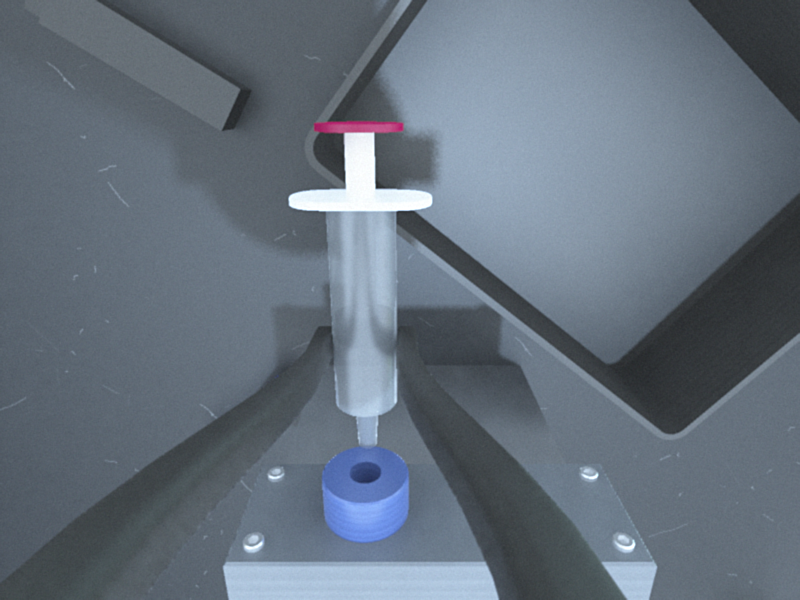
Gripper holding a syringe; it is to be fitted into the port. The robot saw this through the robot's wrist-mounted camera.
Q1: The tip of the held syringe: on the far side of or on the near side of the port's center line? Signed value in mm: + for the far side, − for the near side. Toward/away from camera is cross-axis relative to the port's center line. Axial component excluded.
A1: 11.2

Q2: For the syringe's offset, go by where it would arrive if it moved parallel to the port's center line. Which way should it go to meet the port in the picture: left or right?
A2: Left

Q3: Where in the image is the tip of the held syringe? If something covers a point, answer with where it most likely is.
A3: [367, 443]

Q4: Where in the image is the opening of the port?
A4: [365, 472]

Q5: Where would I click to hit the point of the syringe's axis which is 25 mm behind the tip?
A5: [365, 359]

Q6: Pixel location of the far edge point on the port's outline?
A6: [365, 461]

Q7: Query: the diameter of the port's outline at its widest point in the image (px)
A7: 32

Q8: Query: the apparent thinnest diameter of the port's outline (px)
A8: 22

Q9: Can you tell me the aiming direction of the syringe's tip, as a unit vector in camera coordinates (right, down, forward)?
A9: [0.00, 0.93, 0.36]

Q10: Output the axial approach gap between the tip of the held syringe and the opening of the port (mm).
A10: 0.2

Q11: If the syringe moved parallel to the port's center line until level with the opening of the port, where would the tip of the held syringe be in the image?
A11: [367, 443]

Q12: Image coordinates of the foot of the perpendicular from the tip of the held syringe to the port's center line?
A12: [365, 471]
